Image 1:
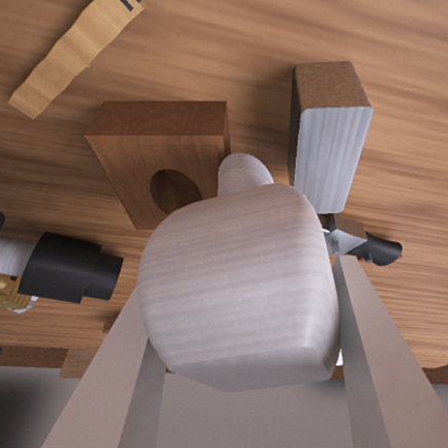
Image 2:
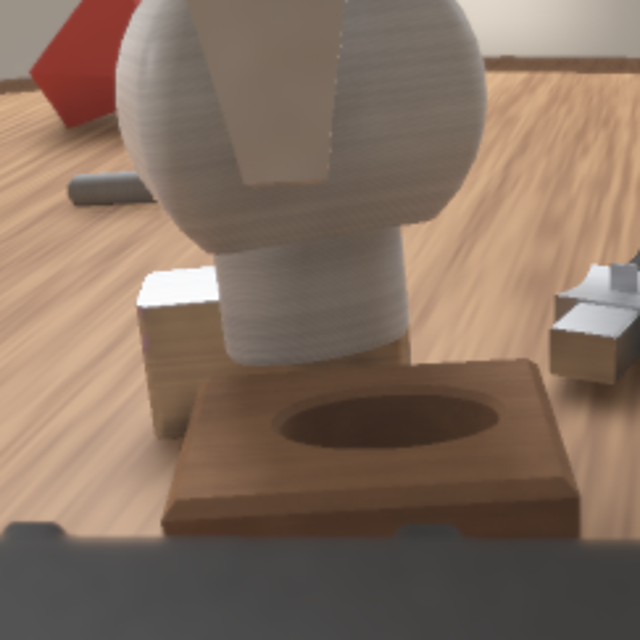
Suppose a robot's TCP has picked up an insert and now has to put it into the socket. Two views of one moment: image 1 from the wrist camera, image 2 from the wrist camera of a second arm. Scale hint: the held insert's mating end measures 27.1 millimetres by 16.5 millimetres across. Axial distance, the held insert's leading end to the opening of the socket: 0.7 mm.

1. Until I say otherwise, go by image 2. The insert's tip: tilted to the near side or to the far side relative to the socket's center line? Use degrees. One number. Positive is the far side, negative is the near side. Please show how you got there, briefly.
If it were straight, the insert would be seen about 69° from end-on
It's seen about 73° from end-on
Its rear end leans 73 - 69 = 4° to the far side, so its tip points to the near side
Answer: -4
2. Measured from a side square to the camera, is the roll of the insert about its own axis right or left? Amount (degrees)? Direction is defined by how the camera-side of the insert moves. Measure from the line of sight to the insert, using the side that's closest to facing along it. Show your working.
Across its tip, its midline runs from [233, 359] to [403, 328]
Square to the camera, that would run from [232, 353] to [407, 333]
So it's rolled about 12° right
Answer: Right, 12 degrees
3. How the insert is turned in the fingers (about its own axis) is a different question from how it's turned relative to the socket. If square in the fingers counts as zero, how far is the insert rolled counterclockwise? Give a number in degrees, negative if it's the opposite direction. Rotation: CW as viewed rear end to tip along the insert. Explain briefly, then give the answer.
Across its tip, its midline runs from [233, 359] to [403, 328]
Square in the fingers, that would run from [232, 351] to [407, 335]
So it's rolled about 17° counterclockwise
Answer: 17
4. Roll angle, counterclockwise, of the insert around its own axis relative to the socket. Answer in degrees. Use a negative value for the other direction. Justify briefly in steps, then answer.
Across its tip, its midline runs from [233, 359] to [403, 328]
Matched to the socket, that would run from [232, 351] to [407, 335]
So it's rolled about 17° counterclockwise
Answer: 17
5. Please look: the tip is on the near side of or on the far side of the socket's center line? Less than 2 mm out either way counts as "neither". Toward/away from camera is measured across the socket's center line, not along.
Far side
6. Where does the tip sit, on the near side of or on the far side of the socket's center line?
Far side
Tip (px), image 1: [247, 182]
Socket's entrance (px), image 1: [176, 199]
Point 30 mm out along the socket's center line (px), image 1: [158, 282]
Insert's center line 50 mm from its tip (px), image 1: [258, 355]
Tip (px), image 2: [319, 343]
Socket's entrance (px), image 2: [388, 415]
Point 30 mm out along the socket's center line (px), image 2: [374, 183]
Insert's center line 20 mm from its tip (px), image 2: [303, 207]
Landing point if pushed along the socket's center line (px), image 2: [319, 348]
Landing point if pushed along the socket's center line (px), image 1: [247, 180]
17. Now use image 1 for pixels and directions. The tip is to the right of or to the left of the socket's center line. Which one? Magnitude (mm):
Right, 22.5 mm
